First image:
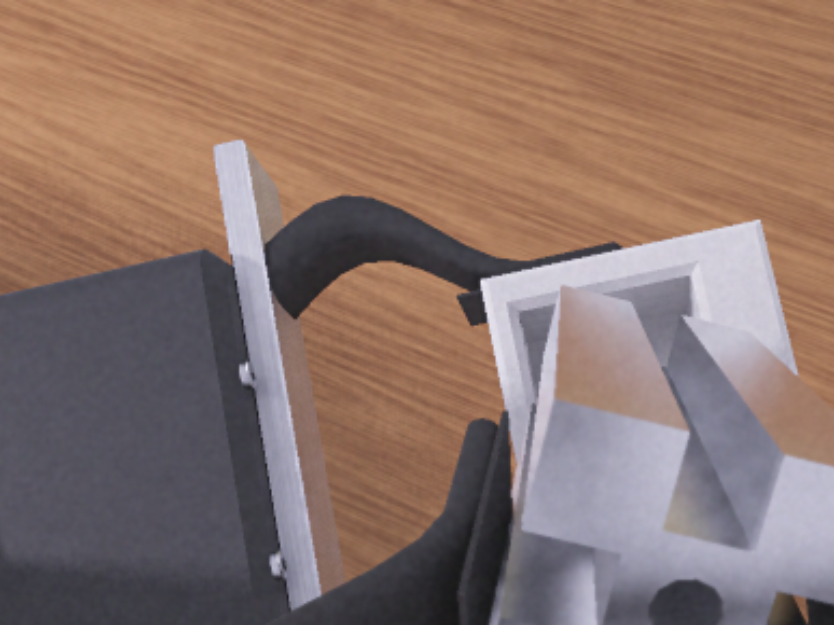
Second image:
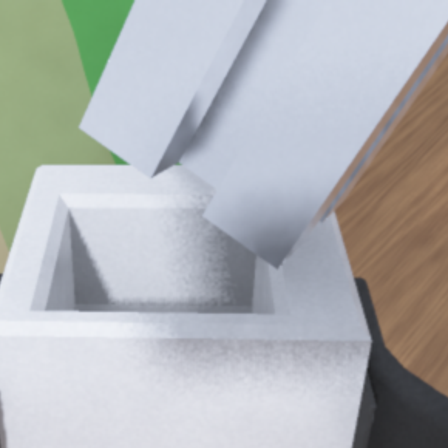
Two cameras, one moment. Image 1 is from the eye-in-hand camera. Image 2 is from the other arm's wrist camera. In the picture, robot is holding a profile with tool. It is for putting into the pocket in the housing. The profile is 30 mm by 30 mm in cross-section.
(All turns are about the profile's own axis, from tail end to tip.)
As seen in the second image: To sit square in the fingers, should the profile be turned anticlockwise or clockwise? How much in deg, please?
Anticlockwise, 12 deg
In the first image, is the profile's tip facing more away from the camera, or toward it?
Away
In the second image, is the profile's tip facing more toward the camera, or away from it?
Away
